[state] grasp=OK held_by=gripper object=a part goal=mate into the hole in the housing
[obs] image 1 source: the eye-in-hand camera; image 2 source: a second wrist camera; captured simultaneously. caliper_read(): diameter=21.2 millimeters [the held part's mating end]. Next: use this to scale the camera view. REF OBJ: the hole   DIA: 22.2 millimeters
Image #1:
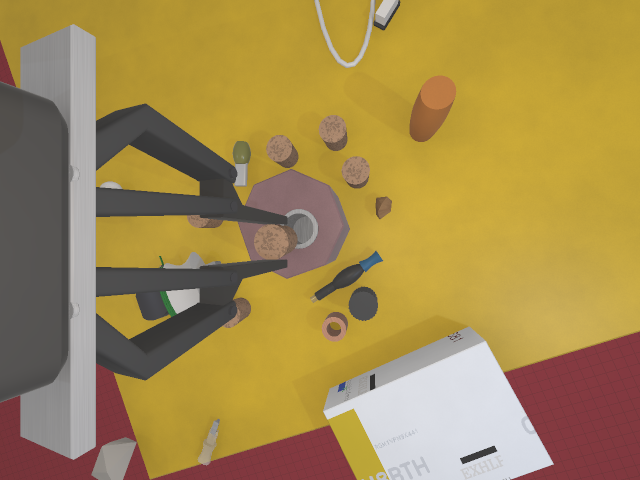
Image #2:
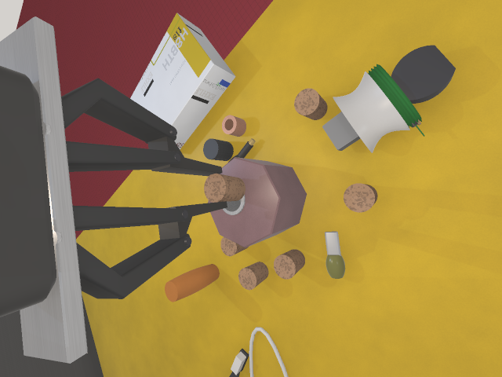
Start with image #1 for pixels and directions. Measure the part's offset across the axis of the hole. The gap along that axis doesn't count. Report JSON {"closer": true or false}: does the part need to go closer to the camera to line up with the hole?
{"closer": true}

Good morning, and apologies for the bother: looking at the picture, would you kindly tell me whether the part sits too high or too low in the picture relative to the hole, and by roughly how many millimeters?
Too low, by 9 mm

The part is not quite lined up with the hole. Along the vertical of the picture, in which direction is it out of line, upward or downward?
Downward

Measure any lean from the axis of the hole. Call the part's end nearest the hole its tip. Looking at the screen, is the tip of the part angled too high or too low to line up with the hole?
Too high
